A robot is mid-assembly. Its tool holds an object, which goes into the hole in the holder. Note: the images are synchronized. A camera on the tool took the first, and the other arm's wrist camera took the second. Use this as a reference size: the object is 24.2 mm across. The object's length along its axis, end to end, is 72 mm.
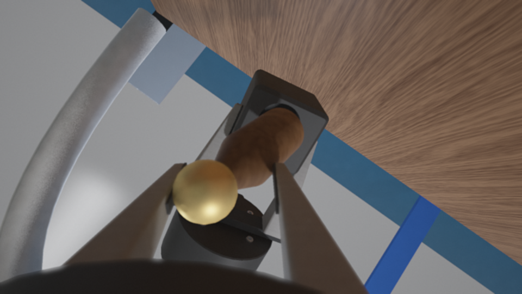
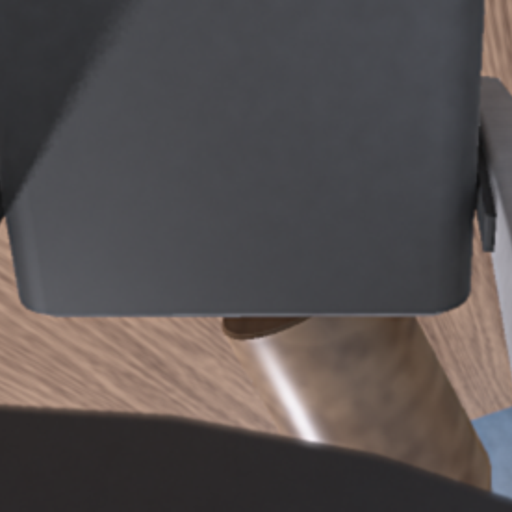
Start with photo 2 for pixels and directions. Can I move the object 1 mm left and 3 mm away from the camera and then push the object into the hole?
Not yet. That move goes the wrong way. Swing the object's back end 25.0 degrees left and 15.1 degrees away from the camera, pivoting on its leading end. Shift the object 1 mm left and 3 mm towards the camera. Then guide it straight in.
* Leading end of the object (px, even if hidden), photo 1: (281, 130)
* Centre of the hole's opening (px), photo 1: (278, 124)
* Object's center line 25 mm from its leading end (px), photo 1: (257, 149)
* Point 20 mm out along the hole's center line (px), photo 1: (281, 138)
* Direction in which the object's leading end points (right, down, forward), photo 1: [0.48, -0.38, 0.79]
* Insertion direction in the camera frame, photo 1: [-0.01, -0.44, 0.90]
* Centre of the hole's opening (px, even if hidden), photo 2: (283, 181)
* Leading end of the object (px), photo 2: (297, 280)
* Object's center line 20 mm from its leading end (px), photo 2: (362, 399)
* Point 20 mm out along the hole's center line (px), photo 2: (288, 308)
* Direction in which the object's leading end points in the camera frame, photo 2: [-0.45, -0.88, -0.15]
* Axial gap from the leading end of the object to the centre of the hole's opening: 18 mm
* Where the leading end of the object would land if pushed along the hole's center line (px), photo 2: (294, 167)
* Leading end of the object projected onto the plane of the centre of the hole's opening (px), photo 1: (279, 118)

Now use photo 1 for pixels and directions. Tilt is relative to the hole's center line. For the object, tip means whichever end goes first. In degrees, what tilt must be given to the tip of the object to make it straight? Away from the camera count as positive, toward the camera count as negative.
-6.4°

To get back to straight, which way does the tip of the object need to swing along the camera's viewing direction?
Toward the camera
